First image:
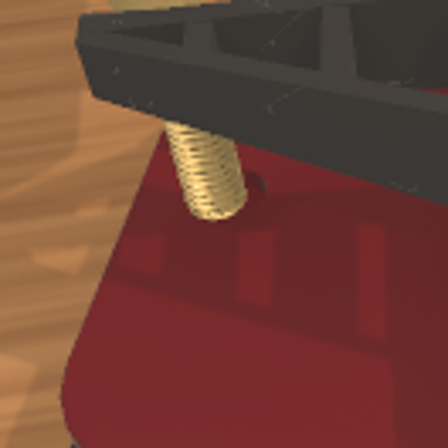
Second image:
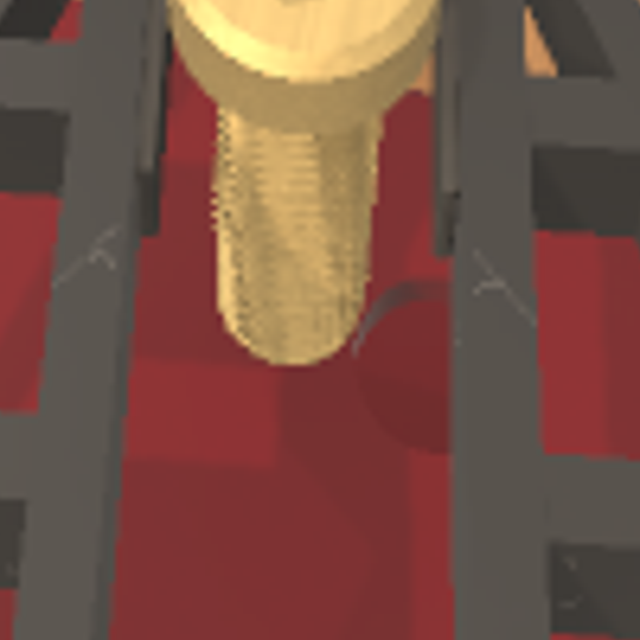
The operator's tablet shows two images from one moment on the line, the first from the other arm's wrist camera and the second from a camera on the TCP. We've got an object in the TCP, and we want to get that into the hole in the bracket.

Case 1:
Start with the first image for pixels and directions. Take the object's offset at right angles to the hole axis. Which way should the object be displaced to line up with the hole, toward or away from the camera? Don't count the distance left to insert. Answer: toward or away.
away
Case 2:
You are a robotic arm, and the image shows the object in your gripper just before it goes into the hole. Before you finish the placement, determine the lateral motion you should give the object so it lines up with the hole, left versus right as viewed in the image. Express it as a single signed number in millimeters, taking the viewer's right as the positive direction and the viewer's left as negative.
+2.9 mm
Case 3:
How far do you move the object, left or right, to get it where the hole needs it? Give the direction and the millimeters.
2.9 mm right
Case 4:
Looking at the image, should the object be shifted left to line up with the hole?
No
